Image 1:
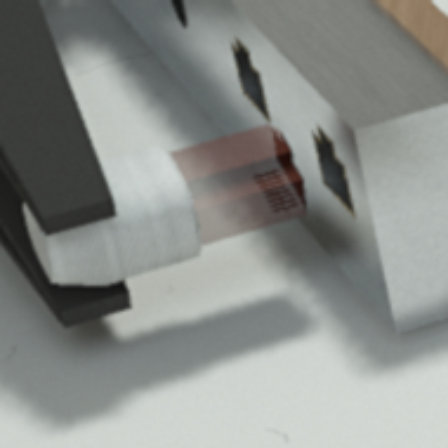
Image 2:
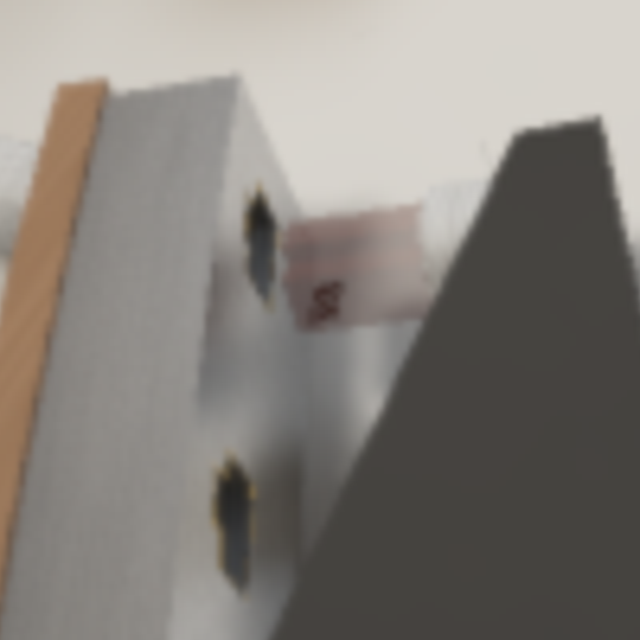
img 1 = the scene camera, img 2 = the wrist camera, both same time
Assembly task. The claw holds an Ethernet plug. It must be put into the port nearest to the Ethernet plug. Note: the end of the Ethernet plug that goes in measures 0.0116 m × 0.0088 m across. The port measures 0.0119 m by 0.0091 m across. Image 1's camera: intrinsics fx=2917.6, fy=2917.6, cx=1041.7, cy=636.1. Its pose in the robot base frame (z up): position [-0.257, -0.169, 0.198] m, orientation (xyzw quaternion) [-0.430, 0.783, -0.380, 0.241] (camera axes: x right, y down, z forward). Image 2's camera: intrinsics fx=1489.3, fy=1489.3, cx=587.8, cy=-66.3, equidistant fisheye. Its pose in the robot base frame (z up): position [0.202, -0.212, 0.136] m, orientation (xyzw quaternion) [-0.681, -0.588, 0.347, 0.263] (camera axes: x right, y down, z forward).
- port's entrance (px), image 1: [333, 174]
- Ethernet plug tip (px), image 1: [289, 168]
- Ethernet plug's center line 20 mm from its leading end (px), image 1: [145, 211]
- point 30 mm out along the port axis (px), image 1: [115, 239]
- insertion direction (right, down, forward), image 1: [0.86, -0.34, 0.39]
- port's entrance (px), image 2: [263, 246]
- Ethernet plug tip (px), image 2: [298, 278]
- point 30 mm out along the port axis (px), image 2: [534, 207]
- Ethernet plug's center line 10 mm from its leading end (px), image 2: [389, 265]
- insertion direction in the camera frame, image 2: [-0.98, 0.17, 0.05]
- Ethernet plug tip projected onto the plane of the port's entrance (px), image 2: [258, 283]
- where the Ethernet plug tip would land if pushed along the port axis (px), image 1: [320, 159]
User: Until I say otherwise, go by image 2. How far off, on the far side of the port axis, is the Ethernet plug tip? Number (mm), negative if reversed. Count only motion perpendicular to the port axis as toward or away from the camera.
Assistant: -3.4
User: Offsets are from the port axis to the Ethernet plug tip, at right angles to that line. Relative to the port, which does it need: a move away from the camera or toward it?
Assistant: away
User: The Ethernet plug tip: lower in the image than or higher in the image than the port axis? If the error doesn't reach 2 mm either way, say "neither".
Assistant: lower
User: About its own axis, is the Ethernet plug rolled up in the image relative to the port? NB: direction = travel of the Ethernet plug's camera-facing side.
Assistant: yes
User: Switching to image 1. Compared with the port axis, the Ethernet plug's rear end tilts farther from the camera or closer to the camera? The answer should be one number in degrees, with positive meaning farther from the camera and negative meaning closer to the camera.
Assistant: 0
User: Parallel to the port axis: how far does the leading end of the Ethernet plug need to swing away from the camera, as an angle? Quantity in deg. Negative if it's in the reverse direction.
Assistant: 0
